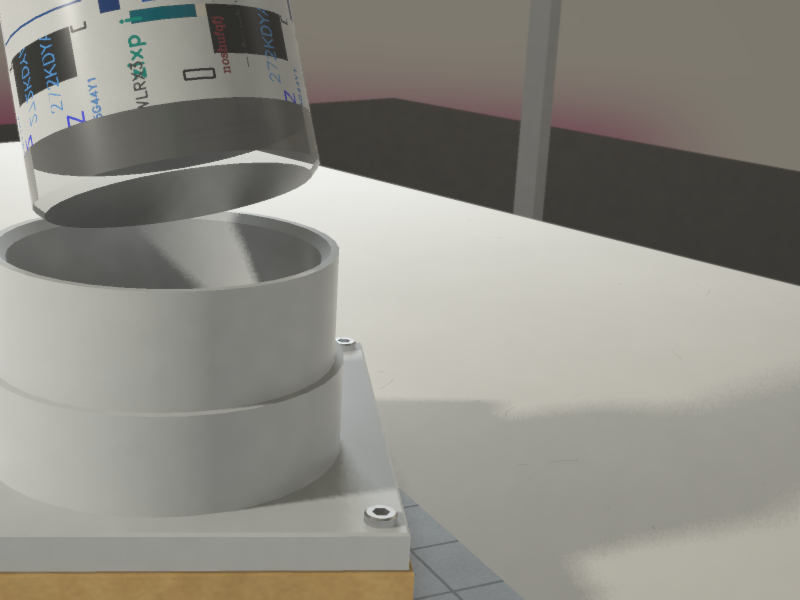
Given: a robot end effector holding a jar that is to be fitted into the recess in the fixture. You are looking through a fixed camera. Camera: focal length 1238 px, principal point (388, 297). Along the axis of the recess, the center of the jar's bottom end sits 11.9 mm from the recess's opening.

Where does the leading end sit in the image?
(180, 197)
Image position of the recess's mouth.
(166, 243)
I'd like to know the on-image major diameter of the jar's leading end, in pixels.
270 px
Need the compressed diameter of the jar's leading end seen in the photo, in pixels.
50 px
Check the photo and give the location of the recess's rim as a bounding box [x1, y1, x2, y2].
[5, 209, 321, 286]
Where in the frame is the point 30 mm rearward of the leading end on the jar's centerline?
(155, 59)
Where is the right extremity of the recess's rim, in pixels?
(320, 245)
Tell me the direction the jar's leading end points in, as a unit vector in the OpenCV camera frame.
[0.19, 0.98, -0.08]
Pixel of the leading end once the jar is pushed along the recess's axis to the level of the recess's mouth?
(180, 252)
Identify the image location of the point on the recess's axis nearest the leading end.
(167, 189)
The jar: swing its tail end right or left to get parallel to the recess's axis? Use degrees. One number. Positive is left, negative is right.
-10
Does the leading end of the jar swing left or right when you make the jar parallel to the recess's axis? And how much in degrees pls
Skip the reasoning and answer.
Left, 10 degrees
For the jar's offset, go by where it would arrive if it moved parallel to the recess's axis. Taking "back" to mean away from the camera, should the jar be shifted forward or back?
back
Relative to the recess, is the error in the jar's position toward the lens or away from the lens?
Toward the lens
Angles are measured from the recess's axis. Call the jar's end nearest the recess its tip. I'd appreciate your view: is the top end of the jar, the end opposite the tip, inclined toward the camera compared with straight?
No
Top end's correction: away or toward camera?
toward
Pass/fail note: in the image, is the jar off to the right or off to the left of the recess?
Off to the right
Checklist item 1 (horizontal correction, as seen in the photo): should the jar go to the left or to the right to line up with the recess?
Left
